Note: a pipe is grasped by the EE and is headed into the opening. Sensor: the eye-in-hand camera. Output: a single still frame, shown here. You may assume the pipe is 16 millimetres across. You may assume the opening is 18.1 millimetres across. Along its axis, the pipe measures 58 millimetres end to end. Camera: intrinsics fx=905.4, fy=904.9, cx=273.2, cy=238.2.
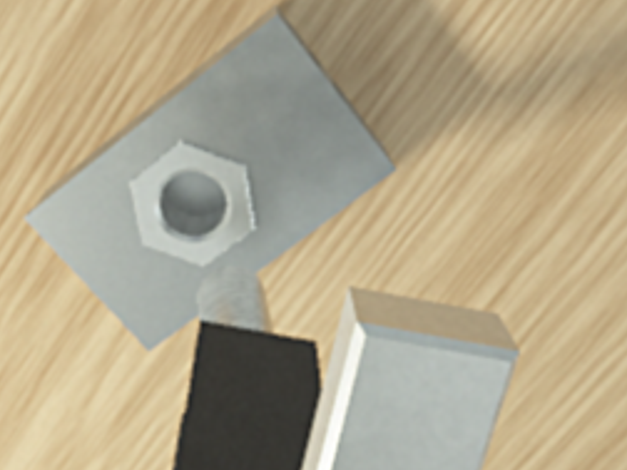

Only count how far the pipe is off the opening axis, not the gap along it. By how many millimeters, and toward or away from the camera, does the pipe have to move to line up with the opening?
10.7 mm toward the camera.
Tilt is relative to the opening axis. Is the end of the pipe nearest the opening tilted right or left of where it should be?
left
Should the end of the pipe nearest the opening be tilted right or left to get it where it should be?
right
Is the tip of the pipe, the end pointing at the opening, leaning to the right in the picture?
No
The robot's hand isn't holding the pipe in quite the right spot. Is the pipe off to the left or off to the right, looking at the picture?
It's off to the right.
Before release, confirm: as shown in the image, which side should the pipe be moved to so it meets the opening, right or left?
Left
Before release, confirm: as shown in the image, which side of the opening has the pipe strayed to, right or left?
Right
